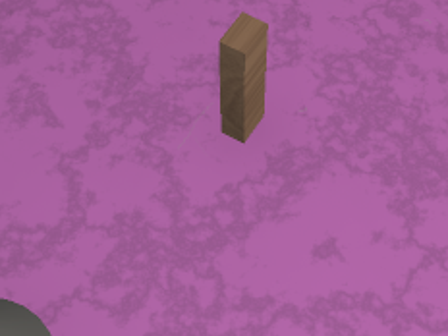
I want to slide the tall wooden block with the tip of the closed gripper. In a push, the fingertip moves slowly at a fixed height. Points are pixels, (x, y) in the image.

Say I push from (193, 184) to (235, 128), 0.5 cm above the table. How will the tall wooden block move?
It slides along with almost no turn.

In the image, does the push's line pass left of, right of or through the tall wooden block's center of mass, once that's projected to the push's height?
Through it

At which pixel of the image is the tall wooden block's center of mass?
(243, 81)
